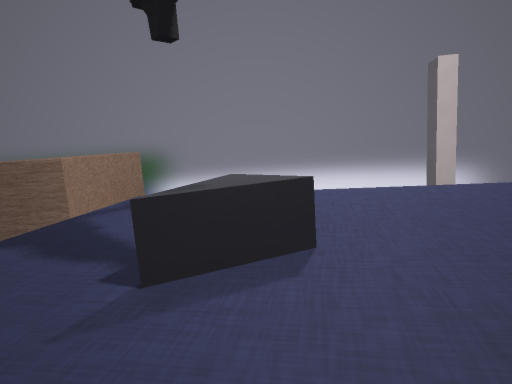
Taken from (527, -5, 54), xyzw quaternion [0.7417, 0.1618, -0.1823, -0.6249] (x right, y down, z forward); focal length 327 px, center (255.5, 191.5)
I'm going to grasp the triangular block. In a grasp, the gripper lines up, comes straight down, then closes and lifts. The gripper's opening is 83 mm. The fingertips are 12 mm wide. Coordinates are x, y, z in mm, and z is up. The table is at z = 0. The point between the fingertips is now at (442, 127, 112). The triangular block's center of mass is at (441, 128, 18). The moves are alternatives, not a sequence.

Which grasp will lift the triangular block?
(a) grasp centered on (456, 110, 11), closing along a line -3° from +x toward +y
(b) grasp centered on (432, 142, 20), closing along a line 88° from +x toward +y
(a)

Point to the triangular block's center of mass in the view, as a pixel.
(234, 216)
